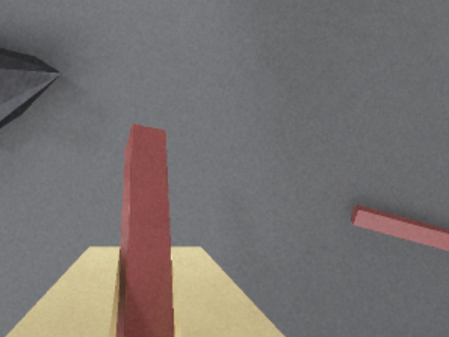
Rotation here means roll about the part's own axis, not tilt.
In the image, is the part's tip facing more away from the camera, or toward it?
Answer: away
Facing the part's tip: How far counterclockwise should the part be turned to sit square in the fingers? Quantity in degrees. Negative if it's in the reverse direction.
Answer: -13
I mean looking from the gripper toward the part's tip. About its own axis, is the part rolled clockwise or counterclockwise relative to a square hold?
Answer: clockwise
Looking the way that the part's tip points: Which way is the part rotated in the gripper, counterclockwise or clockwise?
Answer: clockwise
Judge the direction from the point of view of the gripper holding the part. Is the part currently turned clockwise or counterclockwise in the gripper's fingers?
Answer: clockwise
